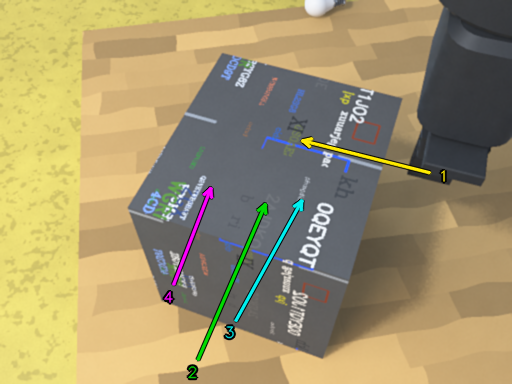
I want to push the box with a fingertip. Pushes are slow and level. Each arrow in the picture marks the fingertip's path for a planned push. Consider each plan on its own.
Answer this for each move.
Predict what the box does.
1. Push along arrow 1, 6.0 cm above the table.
It slides, and turns counterclockwise by about 25° (seen from above).
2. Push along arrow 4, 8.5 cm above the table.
It slides, and turns clockwise by about 10° (seen from above).
